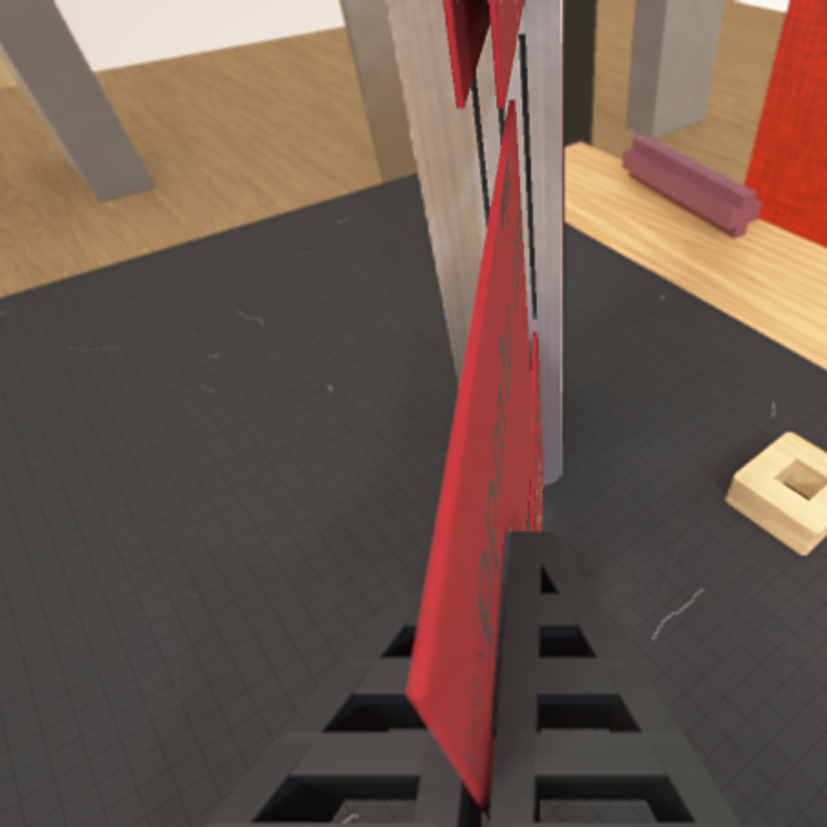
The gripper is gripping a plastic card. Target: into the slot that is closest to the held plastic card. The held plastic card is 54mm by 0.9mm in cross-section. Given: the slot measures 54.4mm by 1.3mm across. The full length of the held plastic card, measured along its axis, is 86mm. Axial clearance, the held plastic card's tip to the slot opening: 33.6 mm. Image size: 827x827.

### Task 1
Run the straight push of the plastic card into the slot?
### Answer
Yes. It's lined up and straight, so guide it straight in.
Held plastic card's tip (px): (523, 286)
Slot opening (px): (529, 203)
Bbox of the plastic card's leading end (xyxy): [509, 111, 532, 400]
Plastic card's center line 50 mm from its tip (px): (507, 496)
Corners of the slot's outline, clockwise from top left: (518, 41), (526, 41), (537, 315), (532, 315)
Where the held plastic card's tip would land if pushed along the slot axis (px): (530, 203)
